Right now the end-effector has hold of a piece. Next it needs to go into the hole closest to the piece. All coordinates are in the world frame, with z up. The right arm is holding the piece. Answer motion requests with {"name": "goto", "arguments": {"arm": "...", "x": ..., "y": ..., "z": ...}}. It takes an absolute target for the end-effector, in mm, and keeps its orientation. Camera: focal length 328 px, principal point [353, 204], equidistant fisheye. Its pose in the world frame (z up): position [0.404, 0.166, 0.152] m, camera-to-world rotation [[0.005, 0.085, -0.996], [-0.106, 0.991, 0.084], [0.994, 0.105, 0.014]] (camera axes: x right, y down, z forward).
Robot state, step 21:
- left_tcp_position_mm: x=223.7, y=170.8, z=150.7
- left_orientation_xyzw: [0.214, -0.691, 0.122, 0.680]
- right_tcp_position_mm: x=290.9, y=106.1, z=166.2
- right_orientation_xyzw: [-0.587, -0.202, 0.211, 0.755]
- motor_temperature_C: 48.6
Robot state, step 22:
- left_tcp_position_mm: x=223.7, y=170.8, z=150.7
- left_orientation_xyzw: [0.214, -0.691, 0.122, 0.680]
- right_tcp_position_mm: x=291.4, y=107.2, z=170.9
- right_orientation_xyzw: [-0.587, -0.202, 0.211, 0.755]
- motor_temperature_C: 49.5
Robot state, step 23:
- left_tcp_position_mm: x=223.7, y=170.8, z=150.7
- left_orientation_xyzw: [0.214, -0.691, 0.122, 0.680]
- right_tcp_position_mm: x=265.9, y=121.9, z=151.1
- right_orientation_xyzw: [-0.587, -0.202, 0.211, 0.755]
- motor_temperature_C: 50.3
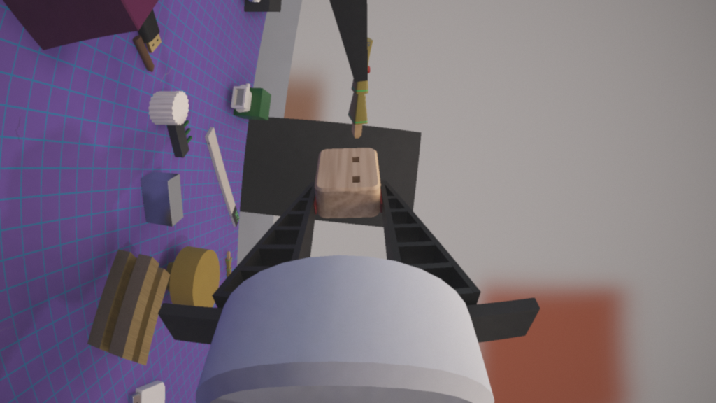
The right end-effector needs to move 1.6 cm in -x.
{"name": "goto", "arguments": {"arm": "right", "x": 249.9, "y": 121.9, "z": 151.1}}

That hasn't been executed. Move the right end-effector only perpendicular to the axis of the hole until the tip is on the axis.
{"name": "goto", "arguments": {"arm": "right", "x": 261.9, "y": 119.1, "z": 150.3}}
